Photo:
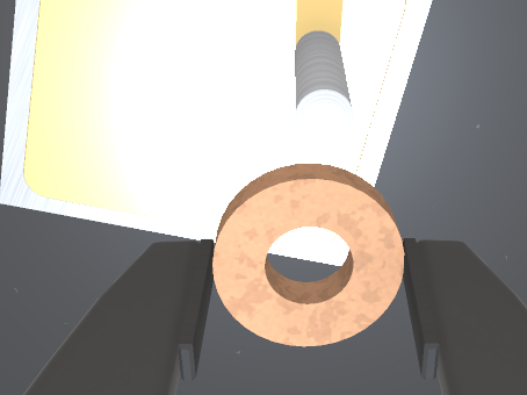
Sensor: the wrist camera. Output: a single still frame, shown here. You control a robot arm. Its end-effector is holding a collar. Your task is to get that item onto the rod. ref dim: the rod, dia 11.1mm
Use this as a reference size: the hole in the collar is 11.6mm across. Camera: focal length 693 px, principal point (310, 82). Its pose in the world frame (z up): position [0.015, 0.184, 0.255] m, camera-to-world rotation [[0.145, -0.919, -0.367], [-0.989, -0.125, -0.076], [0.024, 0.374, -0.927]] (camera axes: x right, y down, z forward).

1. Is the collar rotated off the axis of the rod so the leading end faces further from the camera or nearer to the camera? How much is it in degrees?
4° further
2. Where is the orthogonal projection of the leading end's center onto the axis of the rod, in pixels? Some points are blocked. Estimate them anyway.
(336, 241)
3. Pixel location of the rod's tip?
(324, 120)
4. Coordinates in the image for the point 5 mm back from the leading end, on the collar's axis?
(309, 266)
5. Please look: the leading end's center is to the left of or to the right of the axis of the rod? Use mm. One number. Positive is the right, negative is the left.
-4
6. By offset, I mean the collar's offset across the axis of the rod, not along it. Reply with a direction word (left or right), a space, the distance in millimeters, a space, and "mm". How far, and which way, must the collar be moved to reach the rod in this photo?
right 4 mm
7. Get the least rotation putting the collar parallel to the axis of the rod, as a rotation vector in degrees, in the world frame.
[-1, -4, 0]
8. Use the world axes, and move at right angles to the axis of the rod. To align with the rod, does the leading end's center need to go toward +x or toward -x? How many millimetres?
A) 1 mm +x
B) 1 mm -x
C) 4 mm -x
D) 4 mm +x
A
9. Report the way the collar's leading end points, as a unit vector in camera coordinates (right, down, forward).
[-0.05, -0.31, 0.95]
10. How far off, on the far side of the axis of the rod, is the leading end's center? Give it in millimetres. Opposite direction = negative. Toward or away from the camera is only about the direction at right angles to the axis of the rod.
0
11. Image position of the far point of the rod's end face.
(325, 137)
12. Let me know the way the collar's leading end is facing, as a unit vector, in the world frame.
[-0.07, 0.02, -1.00]
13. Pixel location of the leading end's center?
(307, 245)
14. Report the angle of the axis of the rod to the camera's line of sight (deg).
25
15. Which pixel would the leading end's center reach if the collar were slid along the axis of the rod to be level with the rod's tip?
(303, 124)
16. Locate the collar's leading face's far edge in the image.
(313, 322)
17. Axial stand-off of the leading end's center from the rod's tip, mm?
39 mm
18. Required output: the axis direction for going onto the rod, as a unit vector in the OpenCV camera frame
[-0.02, -0.37, 0.93]
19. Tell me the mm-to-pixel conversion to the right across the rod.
5.3
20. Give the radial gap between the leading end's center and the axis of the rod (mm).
4
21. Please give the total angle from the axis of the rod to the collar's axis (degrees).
4
